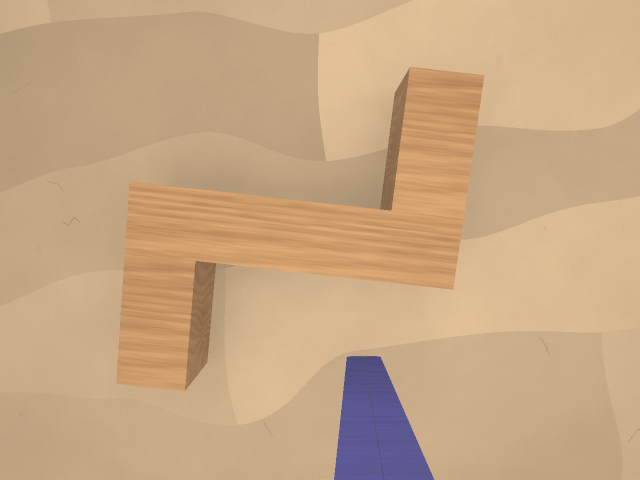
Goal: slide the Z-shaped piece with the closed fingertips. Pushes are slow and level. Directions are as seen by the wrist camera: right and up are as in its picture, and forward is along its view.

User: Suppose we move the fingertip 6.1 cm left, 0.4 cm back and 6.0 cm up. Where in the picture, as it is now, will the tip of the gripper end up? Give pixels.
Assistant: [163, 169]

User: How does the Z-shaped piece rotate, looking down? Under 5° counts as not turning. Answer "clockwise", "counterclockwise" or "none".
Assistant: clockwise
